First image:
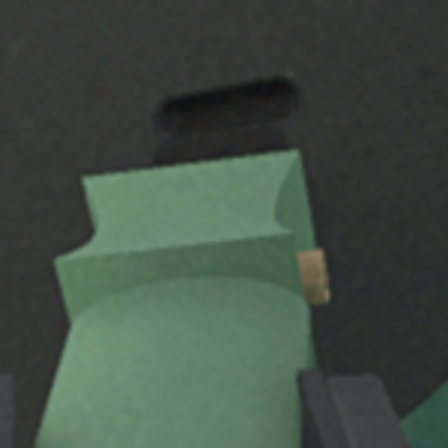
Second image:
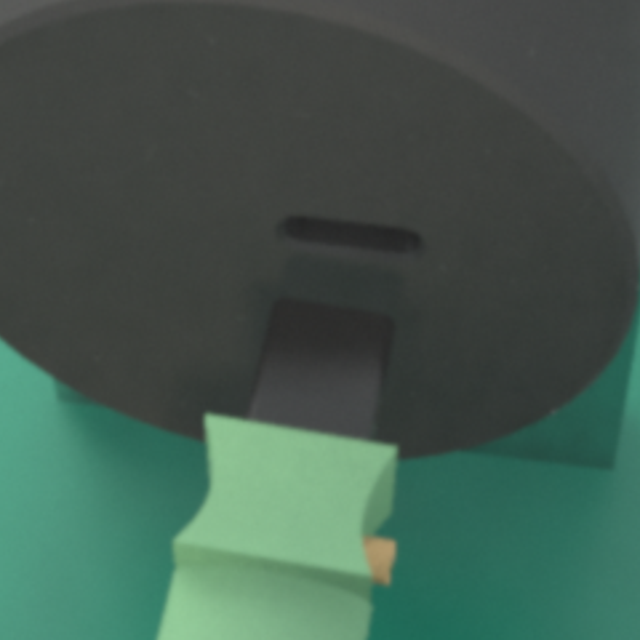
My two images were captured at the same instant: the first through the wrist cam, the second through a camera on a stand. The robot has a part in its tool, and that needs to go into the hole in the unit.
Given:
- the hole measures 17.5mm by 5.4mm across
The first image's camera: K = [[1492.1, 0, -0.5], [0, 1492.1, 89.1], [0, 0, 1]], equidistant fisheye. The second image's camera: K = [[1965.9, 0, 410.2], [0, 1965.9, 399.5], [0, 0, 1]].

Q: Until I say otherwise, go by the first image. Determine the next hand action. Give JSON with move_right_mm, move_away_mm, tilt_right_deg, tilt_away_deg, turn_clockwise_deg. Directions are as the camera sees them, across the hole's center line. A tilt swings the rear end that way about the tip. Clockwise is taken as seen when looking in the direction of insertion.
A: {"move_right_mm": 0.3, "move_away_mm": 0.8, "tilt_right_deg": 0, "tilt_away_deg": -4, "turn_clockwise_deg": -3}
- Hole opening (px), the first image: [228, 112]
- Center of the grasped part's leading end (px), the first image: [220, 143]
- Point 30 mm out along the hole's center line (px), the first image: [210, 217]
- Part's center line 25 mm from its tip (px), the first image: [201, 255]
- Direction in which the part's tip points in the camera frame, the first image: [0.21, -0.41, 0.89]
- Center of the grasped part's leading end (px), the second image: [334, 312]
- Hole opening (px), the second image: [350, 239]
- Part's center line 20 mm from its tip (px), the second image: [303, 455]
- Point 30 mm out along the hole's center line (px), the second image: [309, 438]
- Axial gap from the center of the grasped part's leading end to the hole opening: 12.1 mm
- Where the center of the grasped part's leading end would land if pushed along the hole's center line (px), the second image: [350, 235]
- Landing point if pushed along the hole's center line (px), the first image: [227, 105]
